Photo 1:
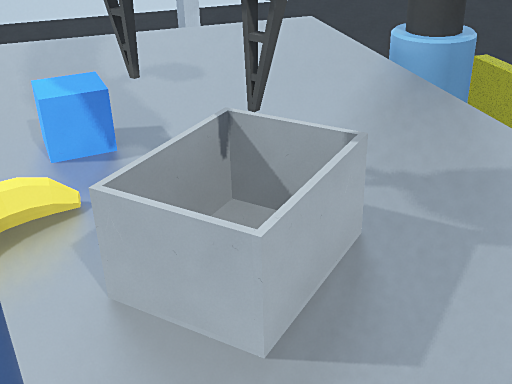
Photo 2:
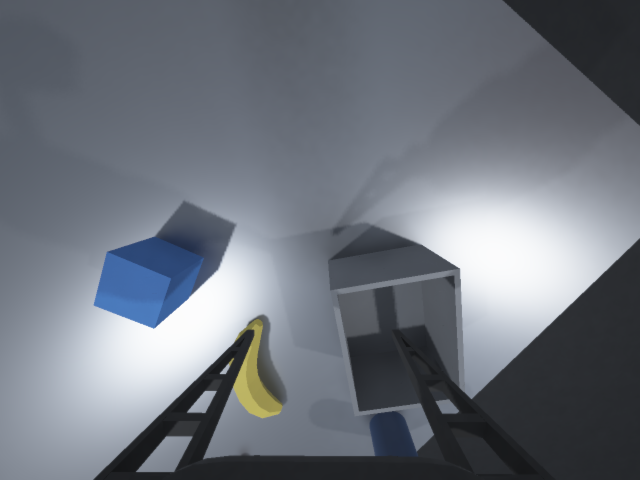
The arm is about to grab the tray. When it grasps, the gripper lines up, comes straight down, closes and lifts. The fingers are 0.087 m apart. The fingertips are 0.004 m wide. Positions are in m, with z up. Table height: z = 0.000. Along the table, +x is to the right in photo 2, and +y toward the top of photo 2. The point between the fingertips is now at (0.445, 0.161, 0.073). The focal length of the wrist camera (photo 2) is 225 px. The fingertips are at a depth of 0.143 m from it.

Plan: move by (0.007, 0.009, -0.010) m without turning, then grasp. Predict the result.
The fingers miss it, and close on air.

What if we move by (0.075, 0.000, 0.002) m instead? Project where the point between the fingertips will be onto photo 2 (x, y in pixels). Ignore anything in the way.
(443, 335)

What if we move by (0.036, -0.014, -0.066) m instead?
(360, 300)

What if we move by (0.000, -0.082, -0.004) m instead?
(322, 424)

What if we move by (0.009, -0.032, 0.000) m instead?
(336, 373)
